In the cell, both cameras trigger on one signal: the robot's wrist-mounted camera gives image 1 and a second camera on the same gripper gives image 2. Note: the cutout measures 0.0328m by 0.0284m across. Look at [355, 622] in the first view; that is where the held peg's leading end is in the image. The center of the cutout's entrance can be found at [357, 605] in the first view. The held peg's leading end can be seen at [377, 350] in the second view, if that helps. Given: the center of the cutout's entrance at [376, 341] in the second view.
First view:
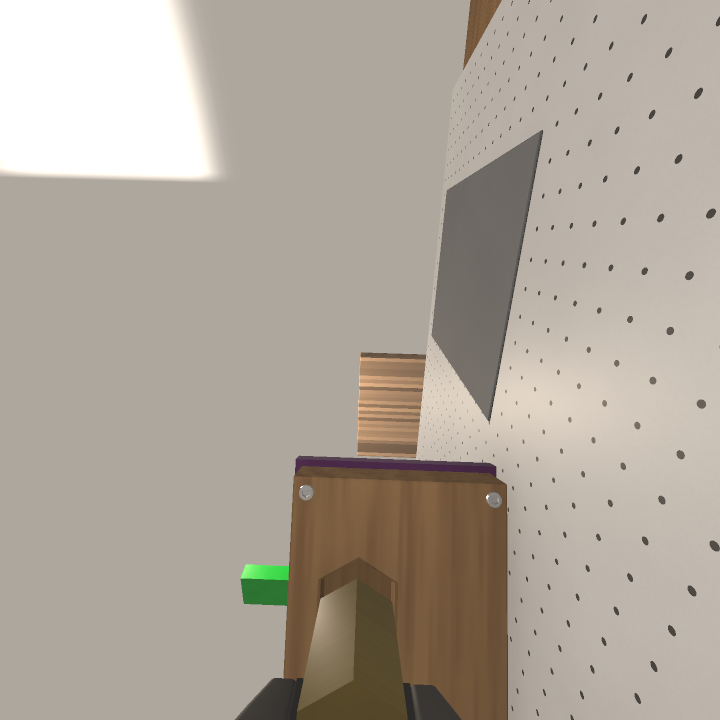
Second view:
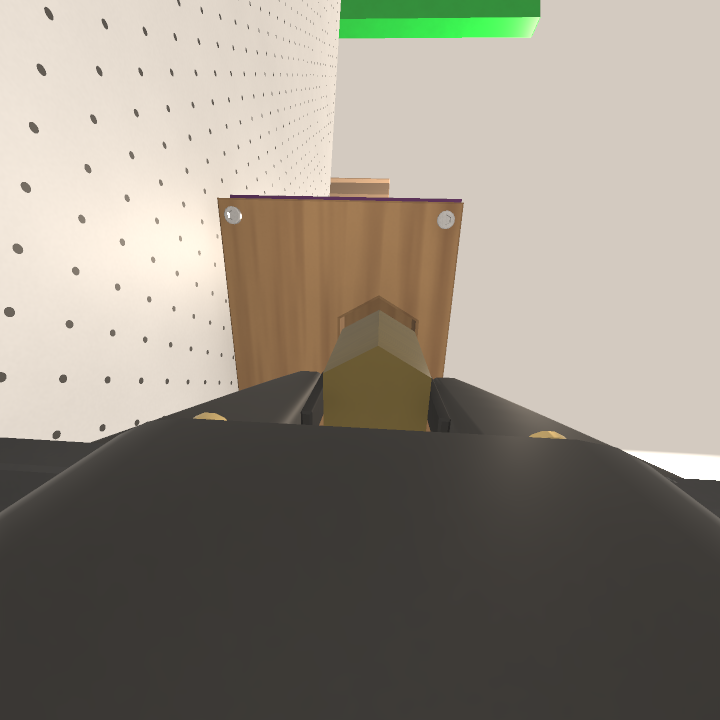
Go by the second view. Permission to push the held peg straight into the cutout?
Yes. It's lined up and straight, so guide it straight in.
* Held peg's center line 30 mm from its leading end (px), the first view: [352, 703]
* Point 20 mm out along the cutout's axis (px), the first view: [356, 646]
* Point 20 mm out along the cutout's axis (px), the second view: [375, 359]
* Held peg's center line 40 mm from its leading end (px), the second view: [375, 401]
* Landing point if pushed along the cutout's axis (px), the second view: [377, 342]
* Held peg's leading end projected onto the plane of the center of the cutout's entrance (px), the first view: [356, 604]
